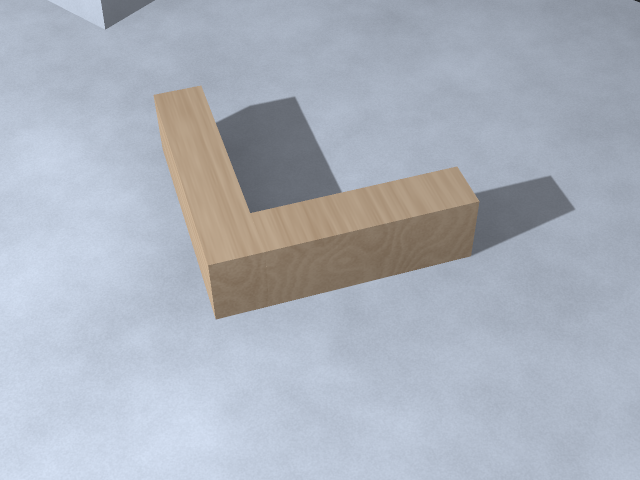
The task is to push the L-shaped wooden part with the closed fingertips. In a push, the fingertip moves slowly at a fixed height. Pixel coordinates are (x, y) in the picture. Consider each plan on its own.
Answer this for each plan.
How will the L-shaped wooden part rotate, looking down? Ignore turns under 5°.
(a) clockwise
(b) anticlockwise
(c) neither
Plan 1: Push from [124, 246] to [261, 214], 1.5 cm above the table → c
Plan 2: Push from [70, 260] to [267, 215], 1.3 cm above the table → c
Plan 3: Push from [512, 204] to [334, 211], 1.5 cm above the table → c
